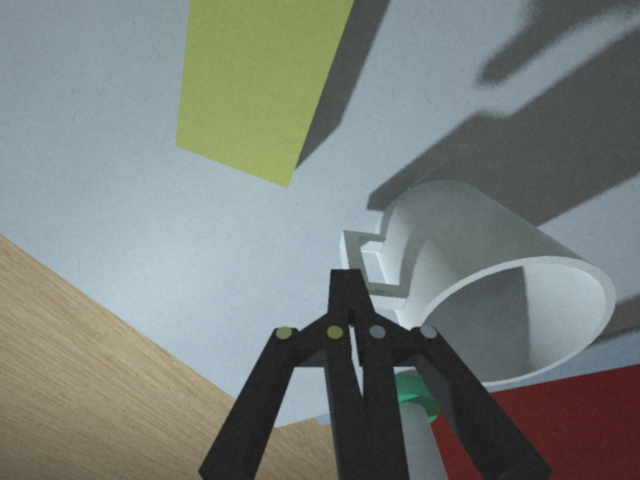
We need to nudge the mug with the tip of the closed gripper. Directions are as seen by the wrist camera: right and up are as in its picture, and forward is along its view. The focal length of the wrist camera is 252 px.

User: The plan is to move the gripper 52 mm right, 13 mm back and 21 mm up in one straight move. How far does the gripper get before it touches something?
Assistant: All the way

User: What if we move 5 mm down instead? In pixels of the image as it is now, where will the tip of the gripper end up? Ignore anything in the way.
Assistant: (345, 289)

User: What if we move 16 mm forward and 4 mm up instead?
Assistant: (341, 263)
